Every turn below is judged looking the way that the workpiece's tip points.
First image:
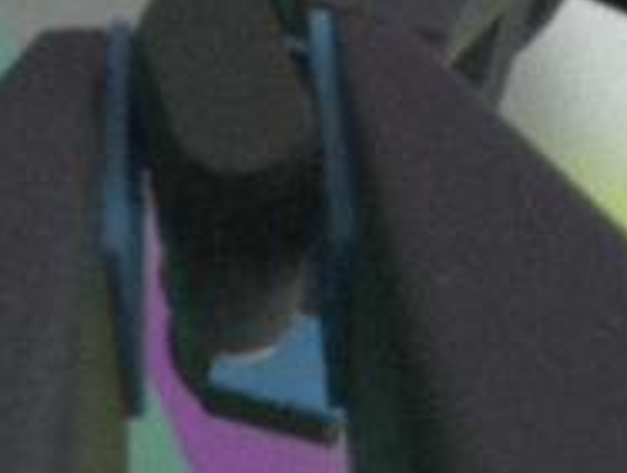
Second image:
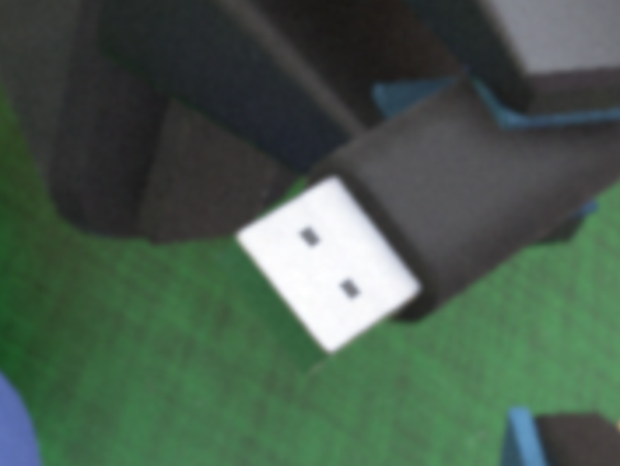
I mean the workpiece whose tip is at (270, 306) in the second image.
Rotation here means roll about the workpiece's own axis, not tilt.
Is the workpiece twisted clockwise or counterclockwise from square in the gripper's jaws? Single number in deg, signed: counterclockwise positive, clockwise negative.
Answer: 16
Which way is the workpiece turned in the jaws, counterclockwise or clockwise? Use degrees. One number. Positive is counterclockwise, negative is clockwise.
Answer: 16
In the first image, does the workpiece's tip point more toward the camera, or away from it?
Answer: Away
